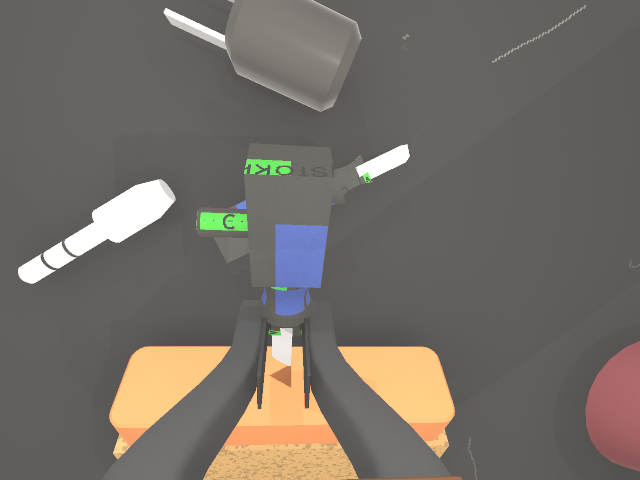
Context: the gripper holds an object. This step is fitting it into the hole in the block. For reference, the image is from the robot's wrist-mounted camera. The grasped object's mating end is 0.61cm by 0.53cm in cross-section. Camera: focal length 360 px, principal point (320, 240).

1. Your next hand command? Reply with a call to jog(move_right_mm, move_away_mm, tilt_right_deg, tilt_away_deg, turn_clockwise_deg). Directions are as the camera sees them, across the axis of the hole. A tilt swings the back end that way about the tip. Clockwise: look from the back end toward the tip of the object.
jog(-0.1, 0.3, 0, 0, 0)

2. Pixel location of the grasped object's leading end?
(284, 359)

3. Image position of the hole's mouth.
(283, 374)

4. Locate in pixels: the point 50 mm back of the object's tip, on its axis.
(288, 225)

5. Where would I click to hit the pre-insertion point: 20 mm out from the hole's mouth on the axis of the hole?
(284, 338)

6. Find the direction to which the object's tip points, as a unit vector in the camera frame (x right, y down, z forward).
[-0.08, 0.74, 0.67]

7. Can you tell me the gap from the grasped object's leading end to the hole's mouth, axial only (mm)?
9.8 mm

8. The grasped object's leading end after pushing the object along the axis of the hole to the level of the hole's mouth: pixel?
(284, 375)
